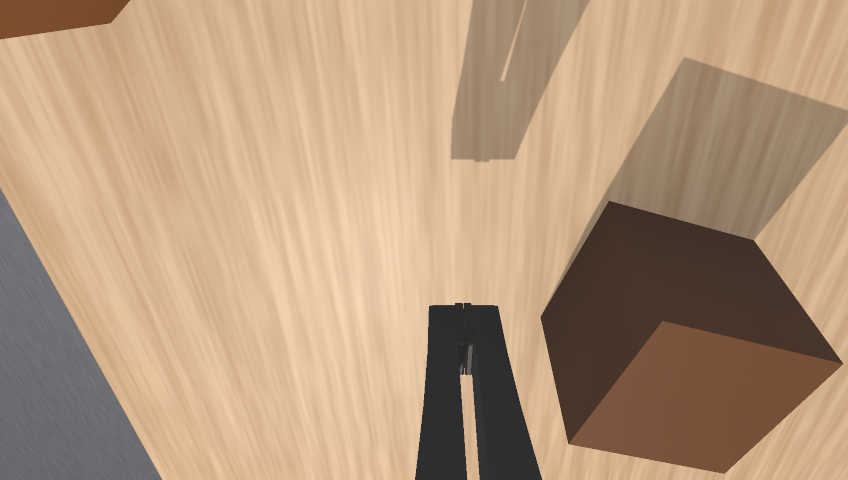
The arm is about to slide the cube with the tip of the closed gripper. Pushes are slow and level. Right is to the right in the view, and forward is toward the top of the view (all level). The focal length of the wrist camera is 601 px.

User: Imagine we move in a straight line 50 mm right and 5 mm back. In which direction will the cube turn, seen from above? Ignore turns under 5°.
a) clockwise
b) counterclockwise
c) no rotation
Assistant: a

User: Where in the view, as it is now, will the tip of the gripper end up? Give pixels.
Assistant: (647, 332)

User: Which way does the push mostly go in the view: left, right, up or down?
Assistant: right
